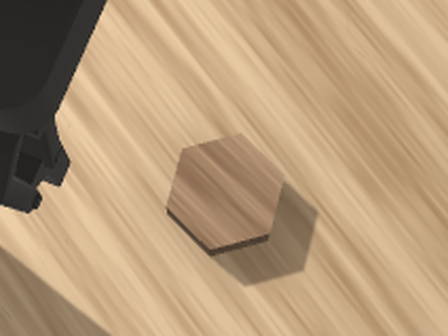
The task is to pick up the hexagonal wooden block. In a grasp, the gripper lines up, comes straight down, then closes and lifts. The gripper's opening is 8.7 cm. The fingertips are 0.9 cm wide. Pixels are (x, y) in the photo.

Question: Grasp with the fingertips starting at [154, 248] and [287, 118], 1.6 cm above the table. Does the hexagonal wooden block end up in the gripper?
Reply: Yes.
